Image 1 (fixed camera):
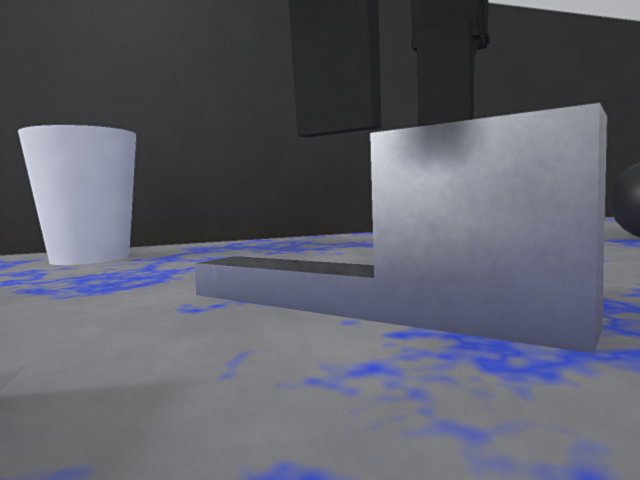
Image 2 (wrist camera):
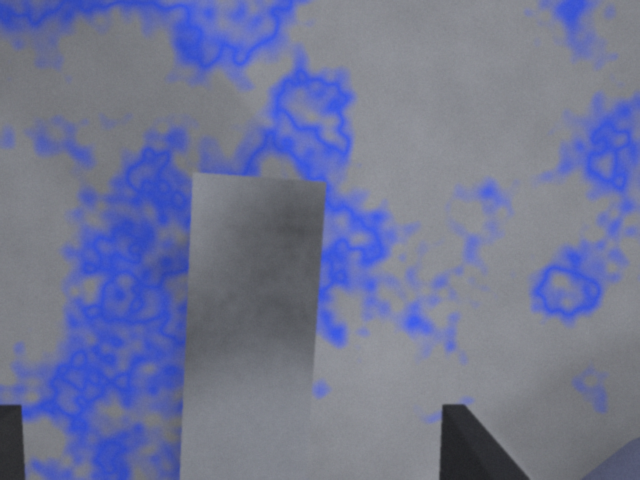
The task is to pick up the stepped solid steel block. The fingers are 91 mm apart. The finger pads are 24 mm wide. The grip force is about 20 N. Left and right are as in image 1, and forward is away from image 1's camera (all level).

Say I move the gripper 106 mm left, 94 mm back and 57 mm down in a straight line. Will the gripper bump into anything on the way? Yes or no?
Yes
